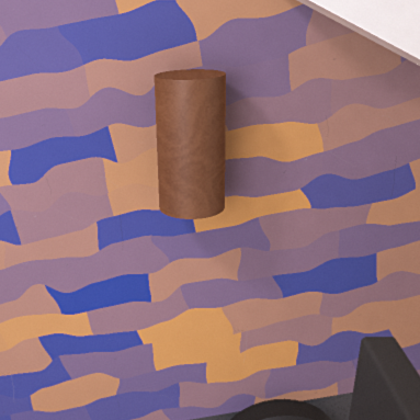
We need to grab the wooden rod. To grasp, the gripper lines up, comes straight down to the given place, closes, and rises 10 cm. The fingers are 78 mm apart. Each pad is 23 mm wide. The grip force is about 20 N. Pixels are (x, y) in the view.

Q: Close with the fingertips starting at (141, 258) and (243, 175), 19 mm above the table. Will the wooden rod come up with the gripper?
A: No.
